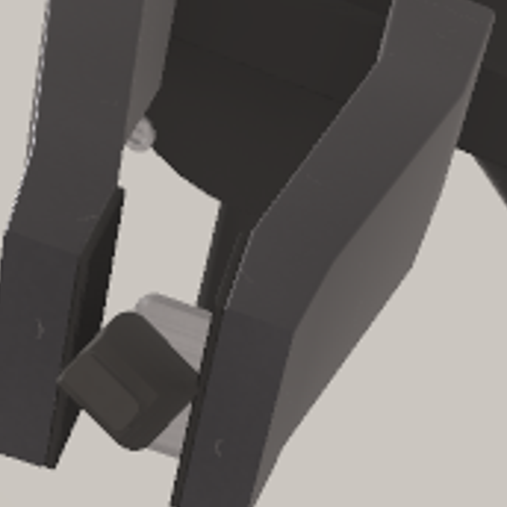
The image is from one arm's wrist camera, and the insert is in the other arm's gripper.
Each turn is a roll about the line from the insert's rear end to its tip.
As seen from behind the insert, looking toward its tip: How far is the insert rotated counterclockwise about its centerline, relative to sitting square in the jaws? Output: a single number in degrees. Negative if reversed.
28.5

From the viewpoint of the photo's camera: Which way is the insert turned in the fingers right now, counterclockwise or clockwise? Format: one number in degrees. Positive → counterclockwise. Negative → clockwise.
-28.5

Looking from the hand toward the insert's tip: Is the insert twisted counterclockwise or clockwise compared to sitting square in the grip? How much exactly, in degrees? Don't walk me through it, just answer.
Counterclockwise, 28.5°

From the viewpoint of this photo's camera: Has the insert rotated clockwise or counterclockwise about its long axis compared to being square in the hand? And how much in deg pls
Clockwise, 28.5°

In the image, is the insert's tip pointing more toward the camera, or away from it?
Toward
